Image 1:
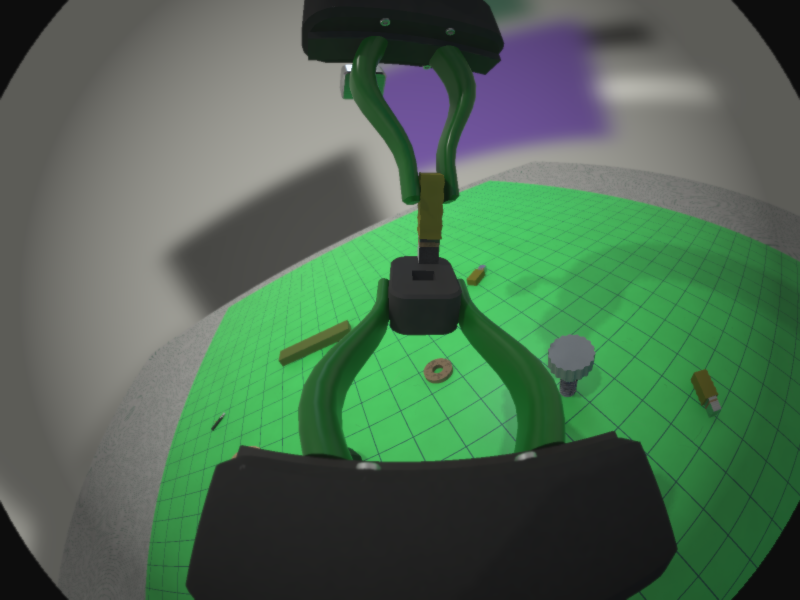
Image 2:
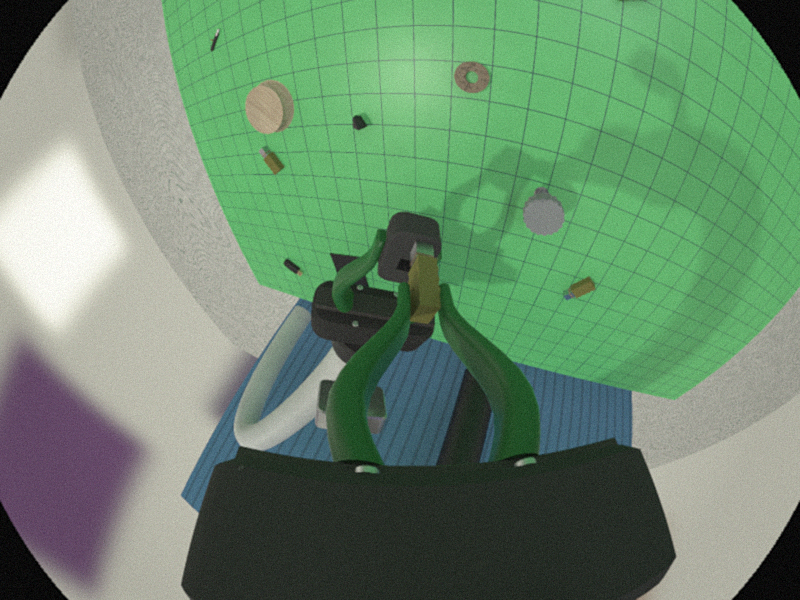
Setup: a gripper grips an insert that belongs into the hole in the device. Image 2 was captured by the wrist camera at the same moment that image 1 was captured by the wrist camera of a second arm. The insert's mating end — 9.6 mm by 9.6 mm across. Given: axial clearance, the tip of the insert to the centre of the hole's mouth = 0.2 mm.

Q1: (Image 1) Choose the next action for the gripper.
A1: Move the insert 2 mm left and 18 mm towards the camera. Then guide it straight in.
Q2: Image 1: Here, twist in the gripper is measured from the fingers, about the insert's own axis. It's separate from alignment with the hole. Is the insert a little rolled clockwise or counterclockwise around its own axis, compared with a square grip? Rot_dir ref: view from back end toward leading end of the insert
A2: Clockwise
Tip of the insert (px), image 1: [427, 260]
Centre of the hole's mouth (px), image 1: [423, 275]
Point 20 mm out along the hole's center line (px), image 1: [425, 231]
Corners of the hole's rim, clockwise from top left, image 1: [411, 270], [433, 270], [436, 280], [412, 280]
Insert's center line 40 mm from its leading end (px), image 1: [430, 179]
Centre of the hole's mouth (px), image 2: [406, 265]
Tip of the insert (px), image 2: [421, 247]
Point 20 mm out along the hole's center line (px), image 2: [406, 293]
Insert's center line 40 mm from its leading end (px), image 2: [424, 309]
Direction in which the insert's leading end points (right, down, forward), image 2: [0.02, -0.83, 0.56]
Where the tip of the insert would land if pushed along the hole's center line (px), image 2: [421, 247]
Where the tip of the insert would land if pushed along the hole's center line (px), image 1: [427, 260]
